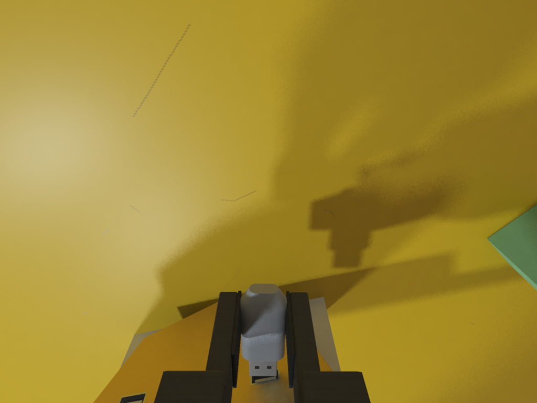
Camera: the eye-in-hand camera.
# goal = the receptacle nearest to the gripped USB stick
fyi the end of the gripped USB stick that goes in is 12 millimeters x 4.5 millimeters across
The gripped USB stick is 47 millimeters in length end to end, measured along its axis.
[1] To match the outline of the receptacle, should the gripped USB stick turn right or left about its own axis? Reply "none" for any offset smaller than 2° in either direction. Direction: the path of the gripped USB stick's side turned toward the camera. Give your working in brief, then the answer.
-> Across its leading end, its midline runs from (249, 371) to (276, 371)
Matched to the receptacle, that would run from (249, 371) to (276, 371)
So it's rolled about 0°
=> none
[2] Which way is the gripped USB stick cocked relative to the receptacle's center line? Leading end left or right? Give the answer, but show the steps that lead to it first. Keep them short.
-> Leading end at (263, 371)
30 mm back along its center line: (263, 321)
If it were straight, that would be at (244, 324)
The difference has a component of 18.4 px right
At about 2.5 px/mm, that's 18.4 / 2.5 = 7.4 mm
Its rear end leans asin(7.4 / 30) = 14° that way, so its leading end points left
=> left
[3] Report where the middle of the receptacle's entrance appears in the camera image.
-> (264, 376)
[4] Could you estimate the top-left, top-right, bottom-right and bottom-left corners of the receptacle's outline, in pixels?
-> (251, 374), (277, 369), (278, 379), (251, 383)
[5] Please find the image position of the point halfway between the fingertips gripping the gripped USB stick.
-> (263, 306)
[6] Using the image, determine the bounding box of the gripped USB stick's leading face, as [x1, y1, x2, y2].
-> [249, 367, 276, 376]
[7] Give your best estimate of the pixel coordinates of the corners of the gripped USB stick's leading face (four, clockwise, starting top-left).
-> (249, 367), (276, 367), (276, 376), (249, 376)
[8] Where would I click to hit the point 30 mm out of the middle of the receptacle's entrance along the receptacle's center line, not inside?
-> (246, 329)
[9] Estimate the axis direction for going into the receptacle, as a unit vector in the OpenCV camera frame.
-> [0.24, 0.87, 0.44]
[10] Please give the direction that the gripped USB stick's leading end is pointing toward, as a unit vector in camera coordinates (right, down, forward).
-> [-0.01, 0.90, 0.44]
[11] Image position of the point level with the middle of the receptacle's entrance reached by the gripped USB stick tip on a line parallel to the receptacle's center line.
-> (264, 376)
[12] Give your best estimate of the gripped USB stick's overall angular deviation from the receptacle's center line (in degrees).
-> 15°
